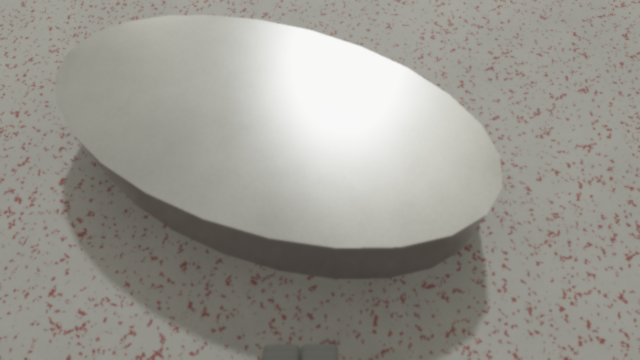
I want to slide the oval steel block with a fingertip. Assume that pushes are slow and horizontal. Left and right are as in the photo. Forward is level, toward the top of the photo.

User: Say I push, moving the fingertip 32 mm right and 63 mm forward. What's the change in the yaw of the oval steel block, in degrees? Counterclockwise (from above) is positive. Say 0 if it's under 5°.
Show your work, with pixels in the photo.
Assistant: The push goes from [301, 359] to [396, 164].
In the photo, it goes mostly up.
The center of mass is at [268, 137]. Projected to the push's height, it's at [266, 125].
The push's line passes right of the center of mass.
Pushing up, right of the center of mass, turns it counterclockwise.
Answer: 24
